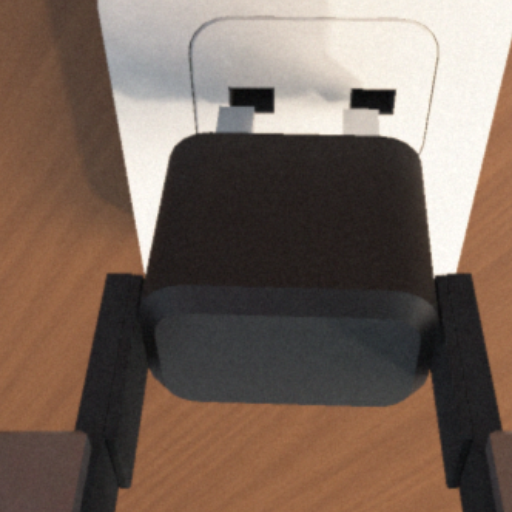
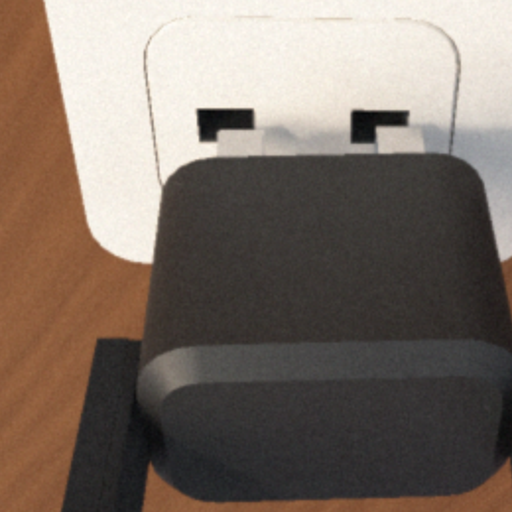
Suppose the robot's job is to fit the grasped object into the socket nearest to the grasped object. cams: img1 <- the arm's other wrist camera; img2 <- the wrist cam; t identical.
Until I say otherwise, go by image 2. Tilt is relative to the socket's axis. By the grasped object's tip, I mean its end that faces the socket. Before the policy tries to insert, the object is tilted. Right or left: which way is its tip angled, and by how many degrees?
Left, 2 degrees
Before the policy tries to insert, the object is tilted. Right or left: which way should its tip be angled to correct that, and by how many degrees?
Right, 2 degrees
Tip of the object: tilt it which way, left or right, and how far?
2° to the right
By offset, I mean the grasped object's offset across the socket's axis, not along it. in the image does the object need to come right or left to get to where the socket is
left
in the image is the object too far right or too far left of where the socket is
too far right
